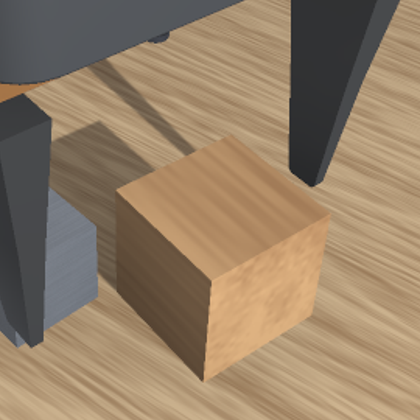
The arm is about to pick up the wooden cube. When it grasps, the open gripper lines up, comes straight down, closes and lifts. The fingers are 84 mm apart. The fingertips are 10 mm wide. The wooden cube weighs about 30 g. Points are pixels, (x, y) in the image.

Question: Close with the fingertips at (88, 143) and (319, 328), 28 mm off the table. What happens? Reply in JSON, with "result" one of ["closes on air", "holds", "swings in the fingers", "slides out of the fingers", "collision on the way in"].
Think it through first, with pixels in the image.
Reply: Way in: clear.
The fingers overlap it by 9 mm from their tips.
Width at the pads: 37 mm
Once gripped, the pads press on it head-on.
Weight: about 30 g
Center of mass: (217, 255), 5 mm horizontally from the middle of where it's gripped
The pads can hold that.
Answer: {"result": "holds"}
